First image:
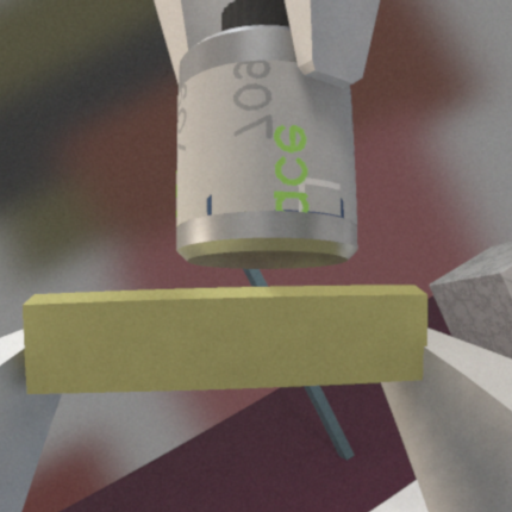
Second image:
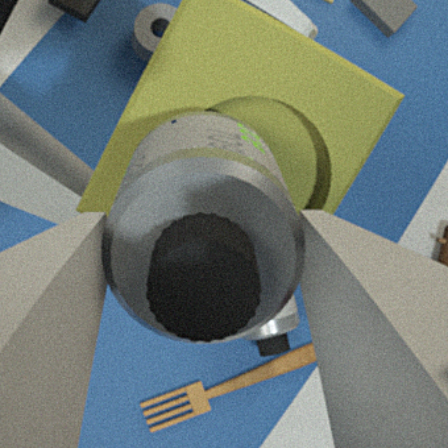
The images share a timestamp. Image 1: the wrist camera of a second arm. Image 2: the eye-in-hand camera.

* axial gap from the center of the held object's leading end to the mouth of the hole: 6 mm
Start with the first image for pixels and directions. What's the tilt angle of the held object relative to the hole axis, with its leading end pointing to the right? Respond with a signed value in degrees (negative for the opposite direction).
-1.0
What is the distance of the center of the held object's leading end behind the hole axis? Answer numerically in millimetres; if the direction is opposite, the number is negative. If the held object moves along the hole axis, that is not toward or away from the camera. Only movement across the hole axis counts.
-10
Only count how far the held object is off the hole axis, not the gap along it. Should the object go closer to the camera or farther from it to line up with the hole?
Farther
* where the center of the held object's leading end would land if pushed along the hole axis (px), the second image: [203, 178]
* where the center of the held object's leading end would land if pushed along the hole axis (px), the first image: [268, 289]
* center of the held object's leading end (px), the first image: [267, 261]
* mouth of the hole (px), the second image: [251, 176]
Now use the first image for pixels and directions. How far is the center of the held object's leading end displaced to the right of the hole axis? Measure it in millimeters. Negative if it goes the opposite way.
7
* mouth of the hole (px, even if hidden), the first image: [234, 290]
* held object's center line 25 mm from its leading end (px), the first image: [265, 142]
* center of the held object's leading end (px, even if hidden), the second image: [202, 184]
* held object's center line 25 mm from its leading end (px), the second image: [202, 221]
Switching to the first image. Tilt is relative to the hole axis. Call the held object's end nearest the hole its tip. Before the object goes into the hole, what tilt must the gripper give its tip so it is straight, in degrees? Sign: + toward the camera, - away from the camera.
-2.7°
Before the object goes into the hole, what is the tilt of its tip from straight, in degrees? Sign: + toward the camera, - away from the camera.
+2.7°
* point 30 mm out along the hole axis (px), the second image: [258, 213]
